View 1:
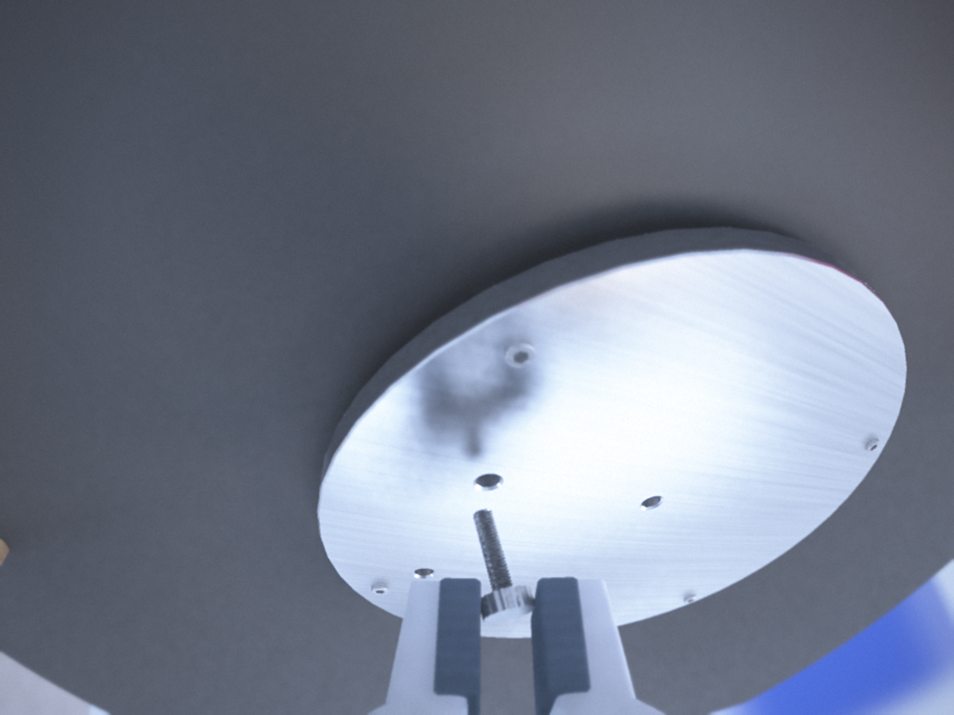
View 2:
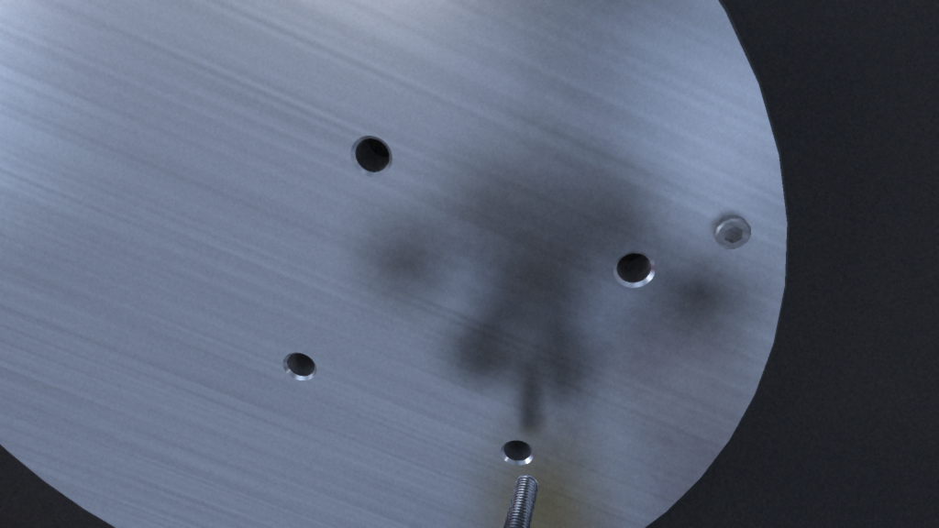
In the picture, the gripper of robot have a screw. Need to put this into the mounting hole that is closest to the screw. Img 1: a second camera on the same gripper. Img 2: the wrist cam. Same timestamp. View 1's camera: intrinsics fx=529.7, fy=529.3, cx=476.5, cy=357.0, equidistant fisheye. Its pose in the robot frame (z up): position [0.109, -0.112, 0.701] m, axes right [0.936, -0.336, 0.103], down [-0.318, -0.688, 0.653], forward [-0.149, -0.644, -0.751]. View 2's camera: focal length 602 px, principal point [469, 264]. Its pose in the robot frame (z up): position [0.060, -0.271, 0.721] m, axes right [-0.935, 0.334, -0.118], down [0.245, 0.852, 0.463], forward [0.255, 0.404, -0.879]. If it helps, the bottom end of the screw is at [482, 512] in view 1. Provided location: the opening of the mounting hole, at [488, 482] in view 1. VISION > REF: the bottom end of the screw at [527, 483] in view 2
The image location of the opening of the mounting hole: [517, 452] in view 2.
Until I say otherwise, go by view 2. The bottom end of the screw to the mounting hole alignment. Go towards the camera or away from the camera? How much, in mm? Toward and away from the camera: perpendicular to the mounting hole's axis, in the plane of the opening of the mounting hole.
Away, 0.1 mm

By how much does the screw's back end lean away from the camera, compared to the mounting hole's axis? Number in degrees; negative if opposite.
-8

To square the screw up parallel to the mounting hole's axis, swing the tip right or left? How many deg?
Left, 7°
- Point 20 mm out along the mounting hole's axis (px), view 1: [501, 573]
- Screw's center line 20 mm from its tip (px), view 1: [509, 612]
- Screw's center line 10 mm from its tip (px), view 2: [517, 526]
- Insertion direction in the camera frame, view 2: [0.12, -0.46, 0.88]
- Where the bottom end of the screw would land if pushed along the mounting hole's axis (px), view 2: [528, 453]
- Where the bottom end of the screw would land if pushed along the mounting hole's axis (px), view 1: [478, 483]
